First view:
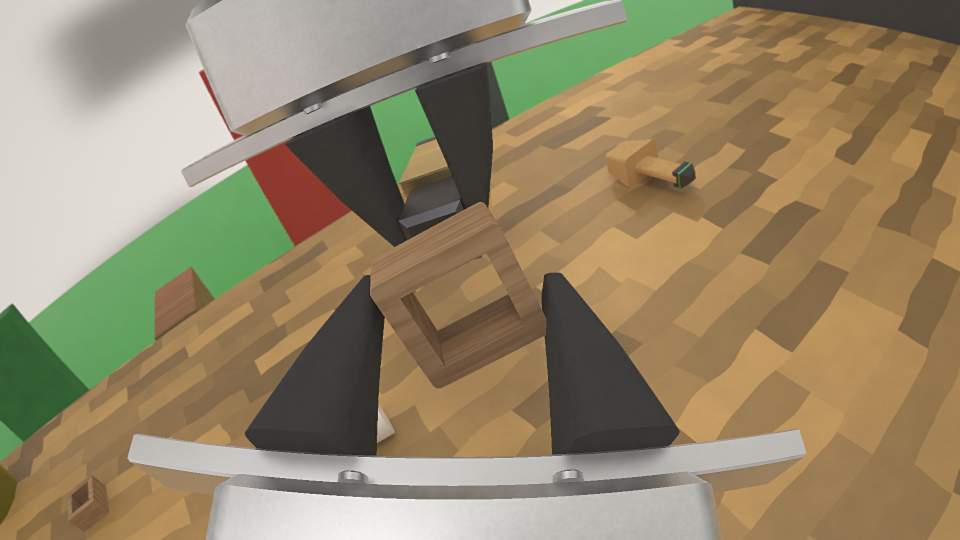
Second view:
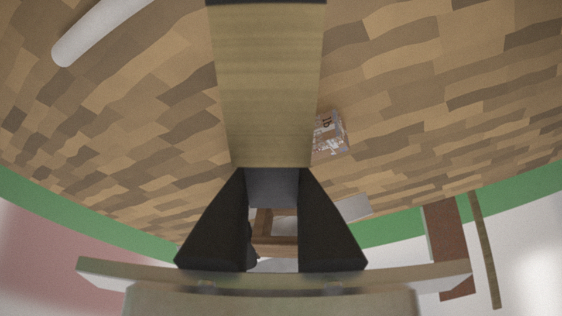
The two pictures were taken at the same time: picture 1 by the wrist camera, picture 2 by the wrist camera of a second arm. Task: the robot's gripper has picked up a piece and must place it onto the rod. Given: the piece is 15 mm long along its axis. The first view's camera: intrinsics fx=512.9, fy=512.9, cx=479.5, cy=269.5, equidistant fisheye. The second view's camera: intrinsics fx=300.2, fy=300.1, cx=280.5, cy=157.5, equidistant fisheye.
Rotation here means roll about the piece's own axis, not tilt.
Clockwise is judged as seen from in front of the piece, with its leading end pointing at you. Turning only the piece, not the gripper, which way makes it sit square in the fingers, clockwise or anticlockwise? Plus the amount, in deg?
26 deg anticlockwise

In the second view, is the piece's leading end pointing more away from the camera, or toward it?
toward

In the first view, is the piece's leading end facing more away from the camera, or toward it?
away

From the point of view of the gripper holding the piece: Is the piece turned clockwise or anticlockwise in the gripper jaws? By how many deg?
26 deg anticlockwise

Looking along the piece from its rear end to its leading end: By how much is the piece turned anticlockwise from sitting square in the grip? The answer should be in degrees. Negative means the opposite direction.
26

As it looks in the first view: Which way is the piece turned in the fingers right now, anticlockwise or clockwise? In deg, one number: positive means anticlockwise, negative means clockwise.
26
